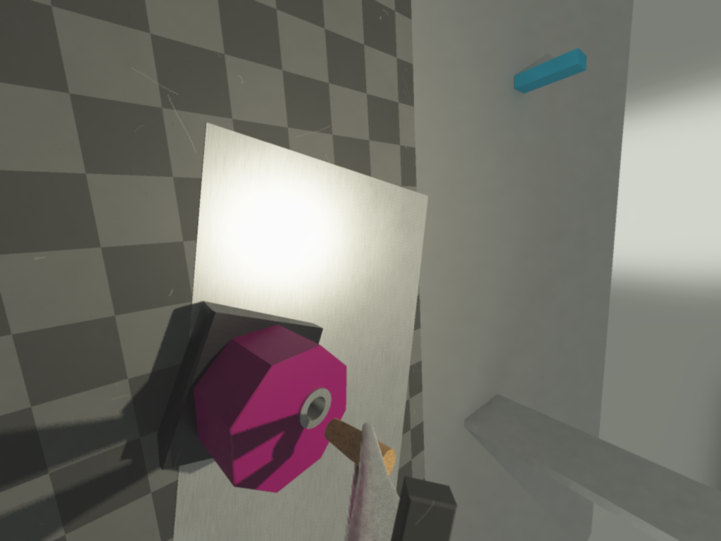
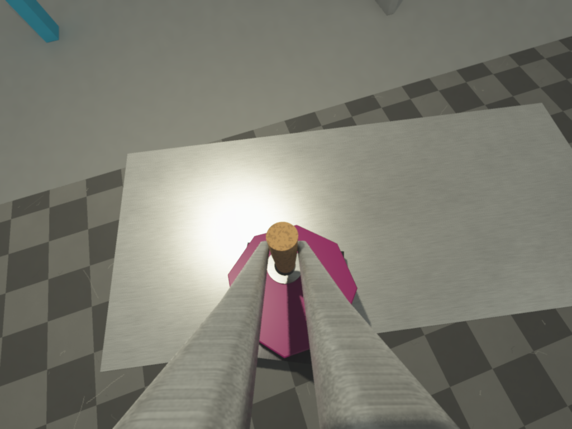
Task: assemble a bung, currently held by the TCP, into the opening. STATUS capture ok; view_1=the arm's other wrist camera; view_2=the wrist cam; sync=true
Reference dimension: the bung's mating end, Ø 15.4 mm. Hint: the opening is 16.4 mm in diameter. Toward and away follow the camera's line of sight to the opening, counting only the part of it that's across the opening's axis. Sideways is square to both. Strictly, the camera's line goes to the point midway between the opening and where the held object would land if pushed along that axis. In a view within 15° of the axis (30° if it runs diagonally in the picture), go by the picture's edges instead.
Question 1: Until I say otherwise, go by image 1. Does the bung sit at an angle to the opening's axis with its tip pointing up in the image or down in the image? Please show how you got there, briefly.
Tip at (332, 428)
30 mm back along its center line: (370, 454)
If it were straight, that would be at (370, 456)
The difference has a component of 1.9 px up in the image
At about 2.07 px/mm, that's 1.9 / 2.07 = 0.9 mm
Its back end leans asin(0.9 / 30) = 2° that way, so its tip points down in the image
So: Down

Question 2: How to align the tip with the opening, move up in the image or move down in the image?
Up

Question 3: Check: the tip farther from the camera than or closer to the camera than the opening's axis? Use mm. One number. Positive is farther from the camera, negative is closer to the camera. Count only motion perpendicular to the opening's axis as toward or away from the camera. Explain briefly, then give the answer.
Image 1: tip at (332, 428), opening at (316, 408)
Image 2: tip at (285, 263), opening at (285, 265)
Let g be the gap along the axis, d the offset away from image 1's camera, and s the offset downward in image 1
s ≈ 4.2 mm
In image 1 it looks 14.8 mm out along the axis: 0.79 g + 0.62 d - 0.01 s = 14.8
In image 2 it looks 0.4 mm across the axis (right is positive): 0.57 d + 0.82 s = 0.4
Solving: g = 23.0 mm, d = -5.3 mm
So: -5.3

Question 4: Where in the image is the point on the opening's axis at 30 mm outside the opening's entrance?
(348, 430)

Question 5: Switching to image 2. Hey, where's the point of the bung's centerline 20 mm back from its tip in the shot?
(284, 251)

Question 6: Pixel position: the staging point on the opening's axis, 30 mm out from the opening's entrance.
(284, 249)

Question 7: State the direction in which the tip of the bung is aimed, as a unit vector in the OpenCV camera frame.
[0.04, 0.52, 0.85]

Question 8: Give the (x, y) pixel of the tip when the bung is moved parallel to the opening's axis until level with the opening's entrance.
(285, 274)

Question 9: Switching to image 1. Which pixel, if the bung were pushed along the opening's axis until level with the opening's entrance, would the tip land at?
(308, 411)

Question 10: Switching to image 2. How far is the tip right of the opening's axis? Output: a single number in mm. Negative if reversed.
0.4

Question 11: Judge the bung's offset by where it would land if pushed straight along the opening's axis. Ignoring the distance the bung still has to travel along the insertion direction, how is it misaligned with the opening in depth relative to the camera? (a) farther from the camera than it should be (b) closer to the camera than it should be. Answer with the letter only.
b
